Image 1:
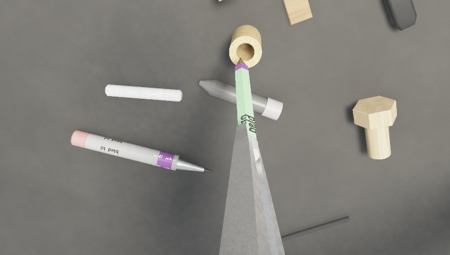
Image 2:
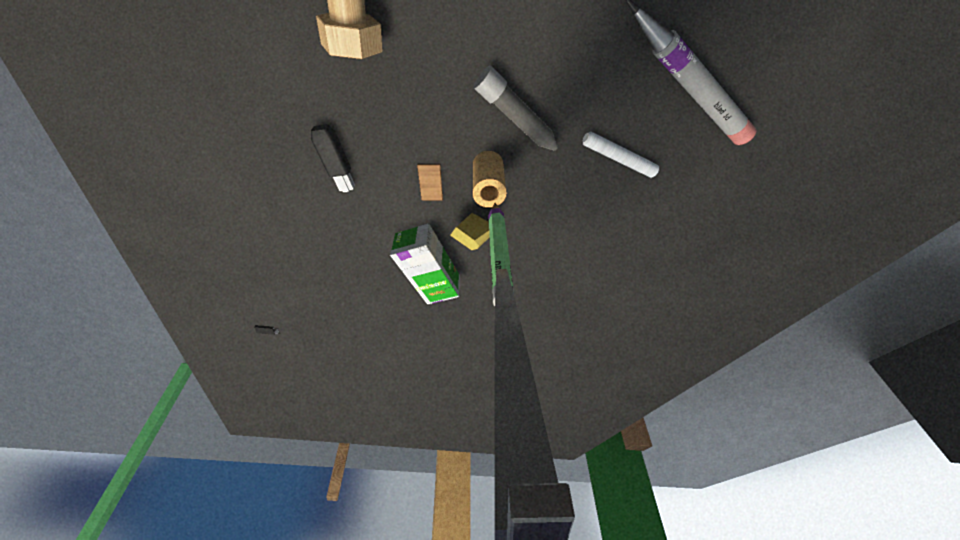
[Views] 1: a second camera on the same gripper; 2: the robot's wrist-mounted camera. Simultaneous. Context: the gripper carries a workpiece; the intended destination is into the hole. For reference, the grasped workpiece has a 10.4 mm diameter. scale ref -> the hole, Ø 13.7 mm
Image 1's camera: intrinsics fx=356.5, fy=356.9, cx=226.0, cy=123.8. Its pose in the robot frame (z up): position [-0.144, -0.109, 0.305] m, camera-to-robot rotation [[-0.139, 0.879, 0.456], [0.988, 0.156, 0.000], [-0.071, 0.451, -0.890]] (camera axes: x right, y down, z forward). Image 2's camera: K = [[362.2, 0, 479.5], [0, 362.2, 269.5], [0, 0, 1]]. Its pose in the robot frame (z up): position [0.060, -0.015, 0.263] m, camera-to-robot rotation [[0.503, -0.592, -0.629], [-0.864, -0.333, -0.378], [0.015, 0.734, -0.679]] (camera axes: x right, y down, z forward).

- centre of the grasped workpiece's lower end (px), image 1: [240, 58]
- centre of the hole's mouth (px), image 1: [245, 52]
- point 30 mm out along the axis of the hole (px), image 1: [244, 64]
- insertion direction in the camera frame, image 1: [0.07, -0.45, 0.89]
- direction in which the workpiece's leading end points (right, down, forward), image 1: [-0.01, -0.60, 0.80]
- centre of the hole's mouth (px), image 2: [489, 193]
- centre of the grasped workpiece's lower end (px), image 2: [495, 202]
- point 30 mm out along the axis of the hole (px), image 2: [491, 219]
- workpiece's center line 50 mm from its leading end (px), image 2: [498, 239]
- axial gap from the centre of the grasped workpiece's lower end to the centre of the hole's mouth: 11.4 mm
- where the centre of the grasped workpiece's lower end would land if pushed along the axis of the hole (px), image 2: [494, 193]
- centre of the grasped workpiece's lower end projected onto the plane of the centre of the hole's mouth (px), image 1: [241, 54]
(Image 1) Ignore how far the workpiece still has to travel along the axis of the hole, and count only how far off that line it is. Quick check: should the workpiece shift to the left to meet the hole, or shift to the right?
It should shift to the right.
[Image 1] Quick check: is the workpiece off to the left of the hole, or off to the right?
It's off to the left.
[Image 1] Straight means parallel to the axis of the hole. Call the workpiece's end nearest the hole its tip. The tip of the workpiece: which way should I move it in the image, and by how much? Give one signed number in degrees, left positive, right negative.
-5°
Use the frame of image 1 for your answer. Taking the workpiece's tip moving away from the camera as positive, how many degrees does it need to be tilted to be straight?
9°
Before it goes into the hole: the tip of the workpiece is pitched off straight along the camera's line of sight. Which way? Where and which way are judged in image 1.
Toward the lens
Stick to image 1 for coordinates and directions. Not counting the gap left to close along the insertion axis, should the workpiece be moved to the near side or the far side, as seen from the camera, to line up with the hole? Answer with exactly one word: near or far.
near
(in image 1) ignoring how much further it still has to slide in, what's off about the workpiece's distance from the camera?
it's too far
